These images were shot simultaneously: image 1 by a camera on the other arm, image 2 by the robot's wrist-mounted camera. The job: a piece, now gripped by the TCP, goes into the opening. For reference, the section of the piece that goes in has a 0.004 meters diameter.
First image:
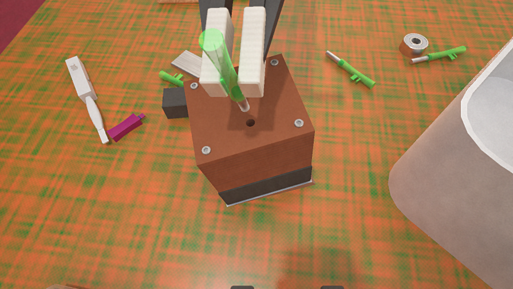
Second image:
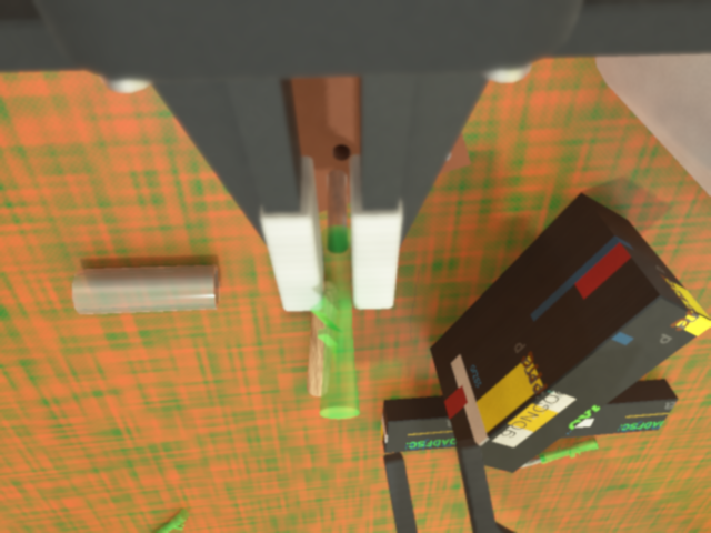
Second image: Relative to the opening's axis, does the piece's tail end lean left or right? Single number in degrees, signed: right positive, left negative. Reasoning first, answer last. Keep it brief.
Tip at [336, 175]
30 mm back along its center line: [338, 304]
If it were straight, that would be at [332, 276]
The difference has a component of 7.1 px right
At about 5.81 px/mm, that's 7.1 / 5.81 = 1.2 mm
Its tail end leans asin(1.2 / 30) = 2° that way, so its tip points left
Answer: 2
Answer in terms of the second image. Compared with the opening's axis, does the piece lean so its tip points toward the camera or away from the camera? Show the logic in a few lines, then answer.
If it were straight, the piece would be seen about 34° from end-on
It's seen about 49° from end-on
Its tail end leans 49 - 34 = 15° away from the camera, so its tip points toward the camera
Answer: toward
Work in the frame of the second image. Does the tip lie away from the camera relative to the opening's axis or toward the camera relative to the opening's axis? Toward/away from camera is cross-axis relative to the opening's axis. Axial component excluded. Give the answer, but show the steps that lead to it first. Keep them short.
The second image: tip at [336, 175], opening at [341, 152]
The first image: tip at [245, 107], opening at [250, 122]
Let g be the gap along the axis, d the offset away from the second image's camera, and s the offset to the right in the second image
s ≈ -0.8 mm
In the second image it looks 4.7 mm out along the axis: 0.52 g + 0.85 d + 0.01 s = 4.7
In the first image it looks 6.8 mm out along the axis: 0.56 g - 0.76 d - 0.34 s = 6.8
Solving: g = 10.5 mm, d = -0.9 mm
Answer: toward
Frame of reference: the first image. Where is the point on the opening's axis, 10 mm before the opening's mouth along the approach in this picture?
[246, 110]
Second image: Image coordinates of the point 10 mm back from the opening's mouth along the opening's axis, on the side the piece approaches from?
[340, 178]
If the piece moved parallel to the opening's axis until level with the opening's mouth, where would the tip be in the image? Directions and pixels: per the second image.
[337, 149]
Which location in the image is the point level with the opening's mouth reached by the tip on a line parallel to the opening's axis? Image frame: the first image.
[249, 121]
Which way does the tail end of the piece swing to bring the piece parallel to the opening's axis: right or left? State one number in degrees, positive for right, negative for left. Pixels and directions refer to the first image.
4
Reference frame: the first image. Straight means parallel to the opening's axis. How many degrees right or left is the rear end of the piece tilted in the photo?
4° left.
